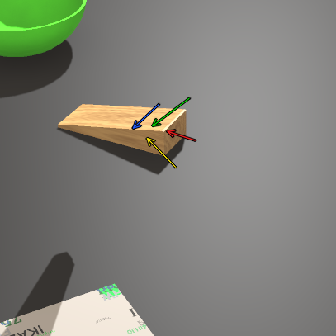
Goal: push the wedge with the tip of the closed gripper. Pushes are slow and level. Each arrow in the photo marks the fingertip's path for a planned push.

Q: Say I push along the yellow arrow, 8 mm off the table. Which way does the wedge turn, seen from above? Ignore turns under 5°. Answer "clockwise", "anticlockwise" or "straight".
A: anticlockwise
